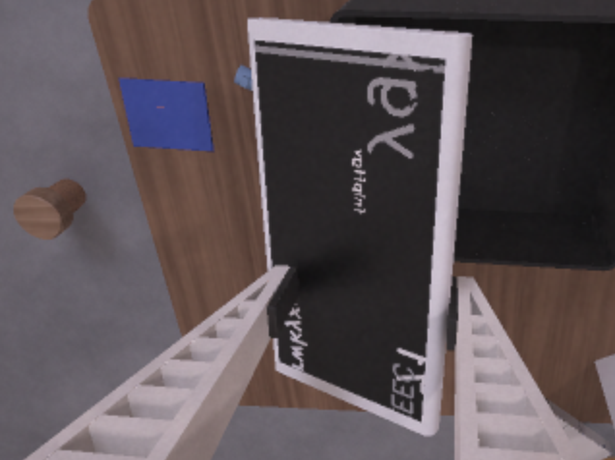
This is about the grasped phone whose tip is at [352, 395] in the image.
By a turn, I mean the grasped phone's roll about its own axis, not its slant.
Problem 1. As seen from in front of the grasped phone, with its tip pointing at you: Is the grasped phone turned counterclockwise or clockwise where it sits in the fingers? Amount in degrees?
26° counterclockwise

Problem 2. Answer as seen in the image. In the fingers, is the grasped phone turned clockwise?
Yes

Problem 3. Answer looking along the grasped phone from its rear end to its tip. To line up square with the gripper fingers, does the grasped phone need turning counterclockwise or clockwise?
Counterclockwise

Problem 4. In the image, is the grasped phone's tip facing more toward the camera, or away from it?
Away
